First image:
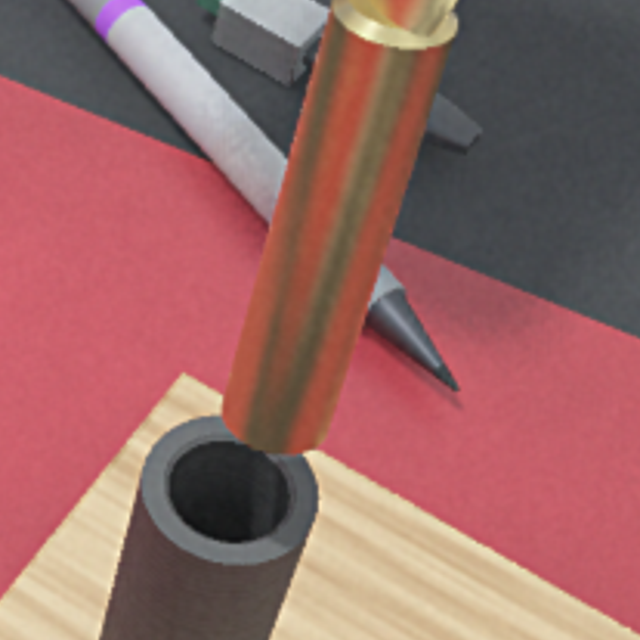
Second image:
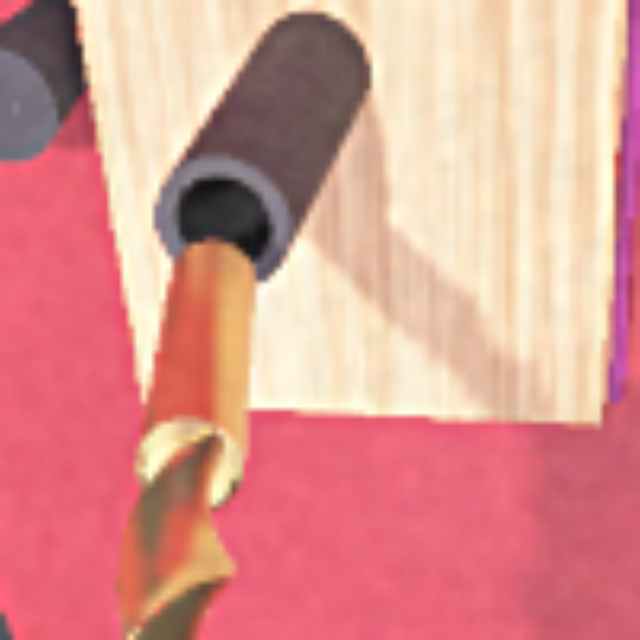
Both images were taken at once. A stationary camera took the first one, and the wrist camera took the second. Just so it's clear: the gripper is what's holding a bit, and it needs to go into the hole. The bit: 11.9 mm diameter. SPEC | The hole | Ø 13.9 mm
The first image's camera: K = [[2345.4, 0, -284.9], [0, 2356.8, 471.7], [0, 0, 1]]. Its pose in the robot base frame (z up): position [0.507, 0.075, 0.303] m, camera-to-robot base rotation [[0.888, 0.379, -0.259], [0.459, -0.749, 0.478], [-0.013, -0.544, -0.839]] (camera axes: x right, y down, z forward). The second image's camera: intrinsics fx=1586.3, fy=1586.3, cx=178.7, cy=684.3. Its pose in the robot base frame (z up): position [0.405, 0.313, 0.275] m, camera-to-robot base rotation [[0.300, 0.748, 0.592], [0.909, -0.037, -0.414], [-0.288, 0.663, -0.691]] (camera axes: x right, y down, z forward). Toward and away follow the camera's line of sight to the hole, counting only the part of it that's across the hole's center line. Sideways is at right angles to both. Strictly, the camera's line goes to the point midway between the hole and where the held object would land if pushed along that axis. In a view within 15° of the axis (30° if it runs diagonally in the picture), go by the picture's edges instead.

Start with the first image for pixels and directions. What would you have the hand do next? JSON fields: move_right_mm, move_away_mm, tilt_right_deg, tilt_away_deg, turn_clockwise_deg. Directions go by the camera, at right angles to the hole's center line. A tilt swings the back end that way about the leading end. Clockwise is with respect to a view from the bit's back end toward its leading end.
{"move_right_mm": -2.3, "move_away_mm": -1.3, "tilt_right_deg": 1, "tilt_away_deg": -15, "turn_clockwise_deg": 0}
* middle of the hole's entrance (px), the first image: (229, 488)
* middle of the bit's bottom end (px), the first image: (272, 426)
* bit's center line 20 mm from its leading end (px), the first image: (314, 282)
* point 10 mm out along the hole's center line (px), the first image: (245, 439)
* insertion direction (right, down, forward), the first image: [0.01, 0.54, 0.84]
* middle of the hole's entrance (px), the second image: (222, 225)
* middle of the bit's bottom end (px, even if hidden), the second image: (212, 279)
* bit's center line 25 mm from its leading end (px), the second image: (203, 359)
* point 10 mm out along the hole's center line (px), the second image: (202, 259)
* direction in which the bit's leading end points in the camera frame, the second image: [0.07, -0.60, 0.80]
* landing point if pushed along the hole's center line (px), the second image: (236, 238)
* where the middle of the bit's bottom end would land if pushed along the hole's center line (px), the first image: (252, 485)

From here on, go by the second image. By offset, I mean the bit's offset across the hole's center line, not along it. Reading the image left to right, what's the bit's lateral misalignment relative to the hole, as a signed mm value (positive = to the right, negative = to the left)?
+2.6 mm

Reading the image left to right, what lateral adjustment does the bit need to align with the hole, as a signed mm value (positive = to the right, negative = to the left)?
-2.6 mm

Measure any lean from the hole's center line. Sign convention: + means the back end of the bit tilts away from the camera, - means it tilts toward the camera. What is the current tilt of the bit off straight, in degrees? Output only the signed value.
-12.1

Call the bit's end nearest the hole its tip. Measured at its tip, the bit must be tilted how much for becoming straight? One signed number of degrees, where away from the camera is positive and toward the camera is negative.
-12.1°

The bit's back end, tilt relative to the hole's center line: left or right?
right
